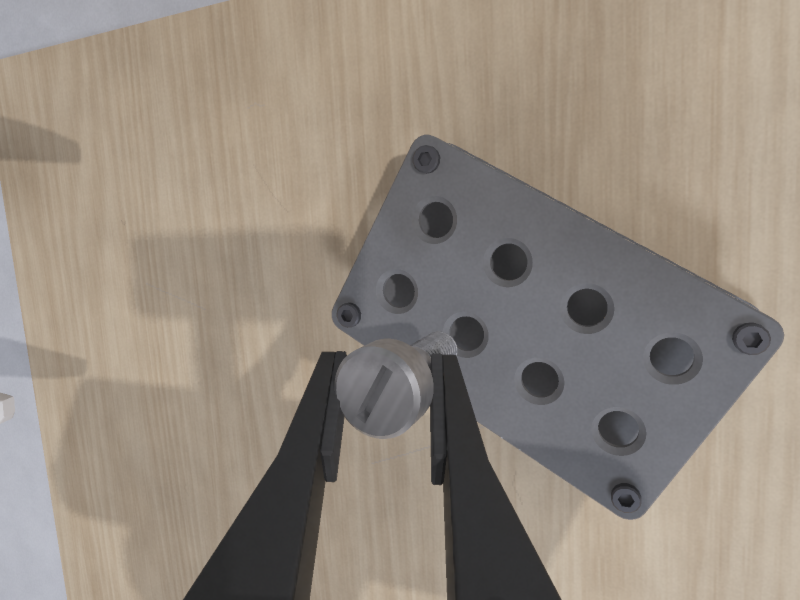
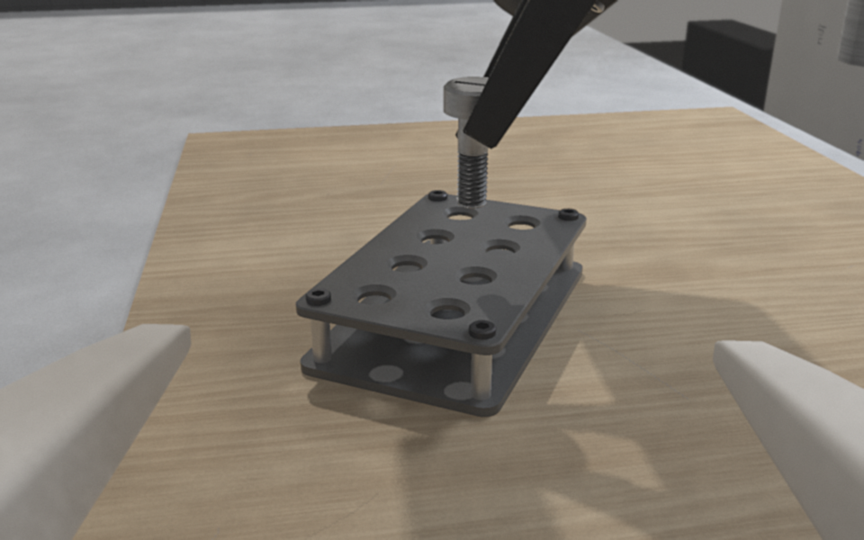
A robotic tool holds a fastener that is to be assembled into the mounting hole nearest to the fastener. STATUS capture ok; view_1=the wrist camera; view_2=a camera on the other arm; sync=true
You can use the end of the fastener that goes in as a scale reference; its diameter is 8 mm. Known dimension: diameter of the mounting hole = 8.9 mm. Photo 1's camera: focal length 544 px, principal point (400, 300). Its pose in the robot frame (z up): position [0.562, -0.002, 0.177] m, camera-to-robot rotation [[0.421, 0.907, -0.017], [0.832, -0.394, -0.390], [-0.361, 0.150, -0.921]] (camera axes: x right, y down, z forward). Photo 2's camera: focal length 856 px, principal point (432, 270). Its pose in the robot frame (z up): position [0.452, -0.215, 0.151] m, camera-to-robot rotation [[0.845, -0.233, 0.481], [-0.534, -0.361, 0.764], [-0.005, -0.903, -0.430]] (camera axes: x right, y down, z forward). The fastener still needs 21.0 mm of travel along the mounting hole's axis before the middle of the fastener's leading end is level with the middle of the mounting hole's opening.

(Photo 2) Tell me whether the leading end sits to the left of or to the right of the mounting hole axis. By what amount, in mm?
1.4 mm left
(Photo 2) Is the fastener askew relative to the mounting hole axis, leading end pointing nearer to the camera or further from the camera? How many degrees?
2.4 degrees further
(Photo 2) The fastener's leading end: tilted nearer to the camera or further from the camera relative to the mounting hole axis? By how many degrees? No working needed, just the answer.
2.4 degrees further
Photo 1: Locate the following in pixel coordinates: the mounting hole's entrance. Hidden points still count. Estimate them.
(465, 334)
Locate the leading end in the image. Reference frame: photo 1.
(440, 349)
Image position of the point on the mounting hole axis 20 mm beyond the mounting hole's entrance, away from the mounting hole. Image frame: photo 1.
(441, 354)
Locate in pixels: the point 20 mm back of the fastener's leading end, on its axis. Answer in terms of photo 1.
(402, 374)
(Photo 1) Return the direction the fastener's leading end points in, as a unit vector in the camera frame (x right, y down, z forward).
[0.40, -0.15, 0.91]
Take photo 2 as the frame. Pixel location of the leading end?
(471, 203)
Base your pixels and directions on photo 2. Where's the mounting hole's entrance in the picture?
(475, 275)
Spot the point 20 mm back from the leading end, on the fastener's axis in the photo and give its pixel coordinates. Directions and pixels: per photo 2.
(473, 129)
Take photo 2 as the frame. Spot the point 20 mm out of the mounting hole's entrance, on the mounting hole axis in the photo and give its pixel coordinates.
(477, 206)
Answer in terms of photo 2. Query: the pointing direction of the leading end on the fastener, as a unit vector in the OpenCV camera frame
[0.00, 0.88, 0.47]
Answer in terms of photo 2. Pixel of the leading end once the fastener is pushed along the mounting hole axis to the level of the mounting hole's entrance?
(470, 275)
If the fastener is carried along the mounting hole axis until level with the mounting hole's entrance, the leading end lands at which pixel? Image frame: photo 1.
(465, 329)
